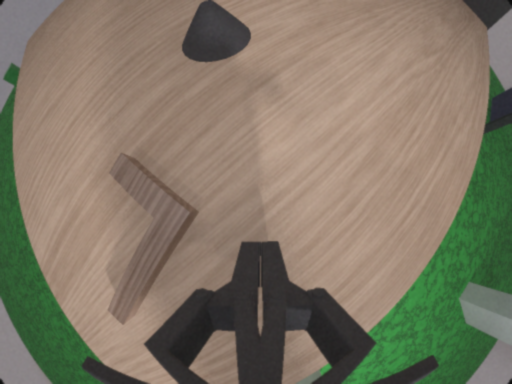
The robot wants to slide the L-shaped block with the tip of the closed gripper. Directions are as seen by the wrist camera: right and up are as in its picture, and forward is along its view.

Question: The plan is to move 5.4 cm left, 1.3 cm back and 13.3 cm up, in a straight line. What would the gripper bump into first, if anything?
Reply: Nothing

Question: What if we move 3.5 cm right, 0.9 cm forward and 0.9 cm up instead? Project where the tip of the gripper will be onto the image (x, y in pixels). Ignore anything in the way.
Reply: (318, 234)

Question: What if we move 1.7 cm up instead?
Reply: (260, 225)

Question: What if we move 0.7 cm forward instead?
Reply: (259, 251)
